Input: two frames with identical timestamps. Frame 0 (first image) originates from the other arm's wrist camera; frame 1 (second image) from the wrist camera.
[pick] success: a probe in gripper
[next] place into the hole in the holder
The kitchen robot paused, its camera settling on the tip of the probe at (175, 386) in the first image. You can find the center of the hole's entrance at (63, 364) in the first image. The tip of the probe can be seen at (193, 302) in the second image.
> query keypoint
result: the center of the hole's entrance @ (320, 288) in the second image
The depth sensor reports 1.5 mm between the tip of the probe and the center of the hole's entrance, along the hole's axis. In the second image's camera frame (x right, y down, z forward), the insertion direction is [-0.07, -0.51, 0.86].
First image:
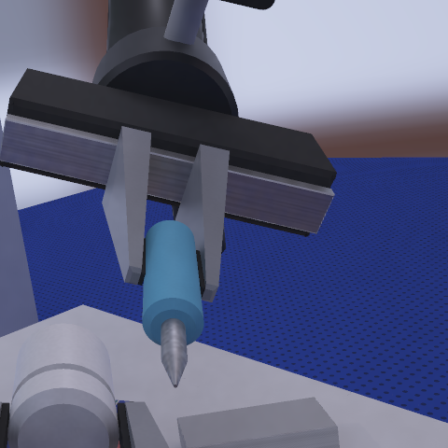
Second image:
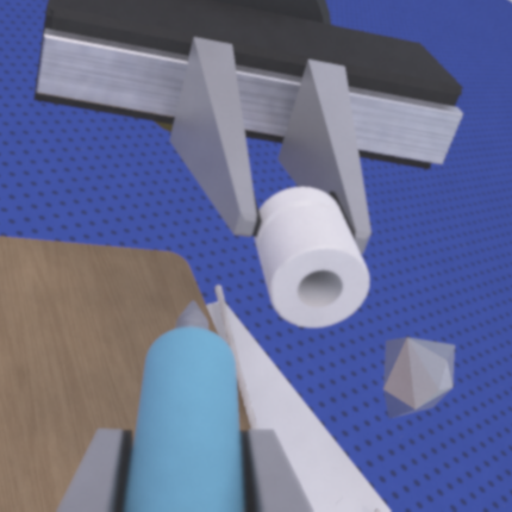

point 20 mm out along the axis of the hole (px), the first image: (63, 318)
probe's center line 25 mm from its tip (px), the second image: (190, 375)
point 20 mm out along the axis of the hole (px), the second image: (344, 357)
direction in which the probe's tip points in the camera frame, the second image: [0.03, -0.36, 0.93]
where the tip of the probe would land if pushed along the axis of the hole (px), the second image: (192, 298)
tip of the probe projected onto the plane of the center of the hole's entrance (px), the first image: (176, 390)

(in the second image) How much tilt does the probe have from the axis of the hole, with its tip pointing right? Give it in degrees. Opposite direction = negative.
3.2

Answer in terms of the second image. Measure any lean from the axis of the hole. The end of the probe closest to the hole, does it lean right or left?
It leans right.

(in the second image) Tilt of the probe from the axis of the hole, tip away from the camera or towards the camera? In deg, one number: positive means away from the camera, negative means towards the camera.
10.4

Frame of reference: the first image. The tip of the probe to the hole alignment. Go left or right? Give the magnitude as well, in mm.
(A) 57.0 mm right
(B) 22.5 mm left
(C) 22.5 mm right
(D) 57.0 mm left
B

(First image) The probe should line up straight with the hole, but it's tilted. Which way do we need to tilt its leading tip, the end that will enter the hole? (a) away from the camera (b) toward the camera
b

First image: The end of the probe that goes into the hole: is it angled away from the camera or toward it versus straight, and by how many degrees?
Away from the camera, 6.7°
